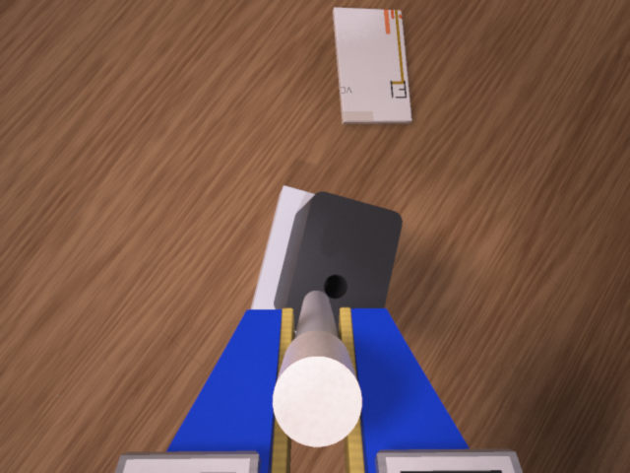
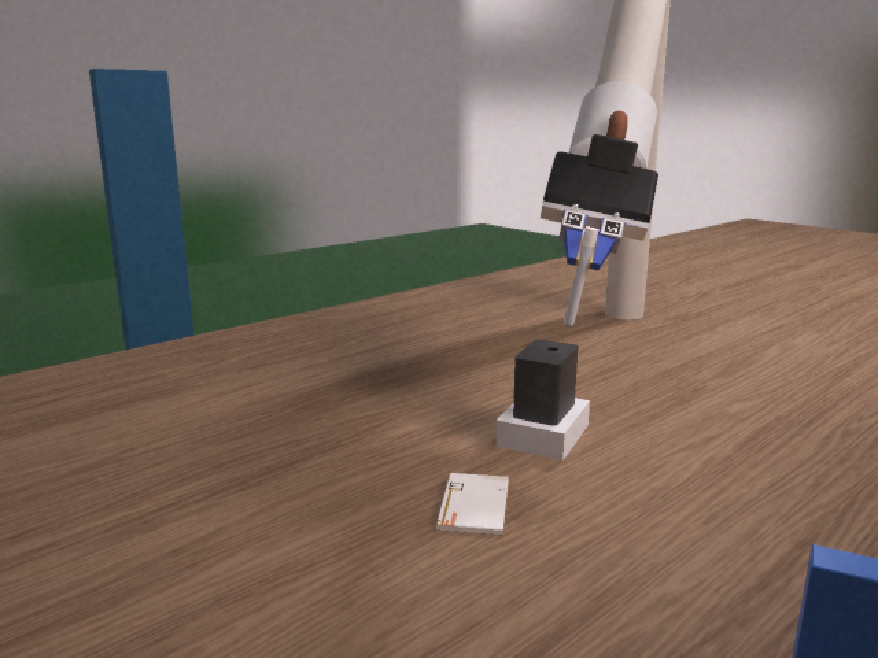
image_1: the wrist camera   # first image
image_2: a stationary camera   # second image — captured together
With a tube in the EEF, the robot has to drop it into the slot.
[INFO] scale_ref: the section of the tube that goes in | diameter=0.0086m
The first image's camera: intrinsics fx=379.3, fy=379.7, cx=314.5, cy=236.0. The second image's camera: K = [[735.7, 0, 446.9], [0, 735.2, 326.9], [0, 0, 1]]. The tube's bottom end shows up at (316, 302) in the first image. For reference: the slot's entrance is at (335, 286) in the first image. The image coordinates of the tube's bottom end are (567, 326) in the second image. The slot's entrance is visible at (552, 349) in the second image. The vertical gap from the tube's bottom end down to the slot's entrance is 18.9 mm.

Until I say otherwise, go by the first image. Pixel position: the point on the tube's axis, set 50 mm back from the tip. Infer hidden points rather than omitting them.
(316, 336)
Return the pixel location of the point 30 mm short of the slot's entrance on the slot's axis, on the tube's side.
(358, 292)
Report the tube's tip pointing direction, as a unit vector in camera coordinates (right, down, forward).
[0.00, 0.03, 1.00]
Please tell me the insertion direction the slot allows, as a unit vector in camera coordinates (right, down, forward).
[-0.18, 0.07, 0.98]
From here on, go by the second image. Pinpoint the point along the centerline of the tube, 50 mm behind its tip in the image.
(582, 268)
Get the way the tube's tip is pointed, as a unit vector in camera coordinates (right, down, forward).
[-0.19, 0.94, 0.29]
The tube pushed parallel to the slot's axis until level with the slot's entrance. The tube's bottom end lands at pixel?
(566, 348)
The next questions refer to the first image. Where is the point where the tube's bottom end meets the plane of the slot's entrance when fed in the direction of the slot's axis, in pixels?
(307, 297)
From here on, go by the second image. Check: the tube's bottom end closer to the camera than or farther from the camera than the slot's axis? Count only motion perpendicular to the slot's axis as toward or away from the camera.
farther
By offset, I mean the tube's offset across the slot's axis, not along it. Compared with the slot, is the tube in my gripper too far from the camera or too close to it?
It's too far from the camera.
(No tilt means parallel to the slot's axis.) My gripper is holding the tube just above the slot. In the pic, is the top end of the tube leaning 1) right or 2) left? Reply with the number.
1
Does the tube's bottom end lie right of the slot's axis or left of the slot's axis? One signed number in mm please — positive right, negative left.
11.3
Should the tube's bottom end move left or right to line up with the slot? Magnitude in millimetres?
left, 11.3 mm
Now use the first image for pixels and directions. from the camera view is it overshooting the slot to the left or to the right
to the left
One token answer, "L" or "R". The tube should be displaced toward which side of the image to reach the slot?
R
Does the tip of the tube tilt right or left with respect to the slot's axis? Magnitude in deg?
right, 10 degrees
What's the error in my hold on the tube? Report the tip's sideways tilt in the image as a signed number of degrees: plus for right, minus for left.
10°
